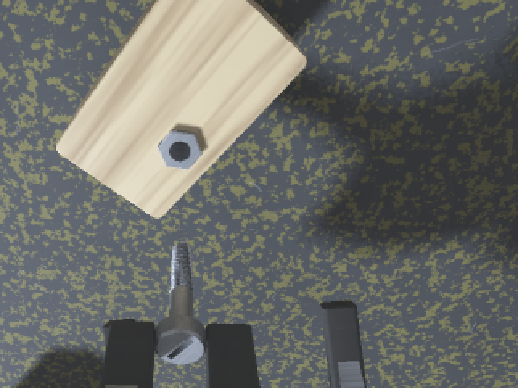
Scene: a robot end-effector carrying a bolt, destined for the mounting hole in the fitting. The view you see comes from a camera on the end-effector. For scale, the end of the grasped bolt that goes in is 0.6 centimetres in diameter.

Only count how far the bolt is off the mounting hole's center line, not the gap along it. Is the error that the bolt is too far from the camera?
Yes
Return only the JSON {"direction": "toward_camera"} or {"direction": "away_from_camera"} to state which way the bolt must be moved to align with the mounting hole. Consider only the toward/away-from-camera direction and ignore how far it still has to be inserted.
{"direction": "toward_camera"}
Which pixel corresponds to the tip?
(182, 250)
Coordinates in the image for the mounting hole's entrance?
(179, 151)
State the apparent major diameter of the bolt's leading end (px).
21
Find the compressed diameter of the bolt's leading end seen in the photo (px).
16
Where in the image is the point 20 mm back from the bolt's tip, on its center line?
(181, 300)
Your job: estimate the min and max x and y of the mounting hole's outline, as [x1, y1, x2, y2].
[168, 141, 190, 161]
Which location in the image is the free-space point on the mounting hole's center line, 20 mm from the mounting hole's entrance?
(178, 181)
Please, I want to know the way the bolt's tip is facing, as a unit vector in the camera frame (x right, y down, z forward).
[0.05, -0.57, 0.82]
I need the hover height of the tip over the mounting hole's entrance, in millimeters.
30.7
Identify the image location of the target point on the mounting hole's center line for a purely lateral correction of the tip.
(177, 201)
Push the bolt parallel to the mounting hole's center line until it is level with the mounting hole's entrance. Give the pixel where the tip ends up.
(183, 194)
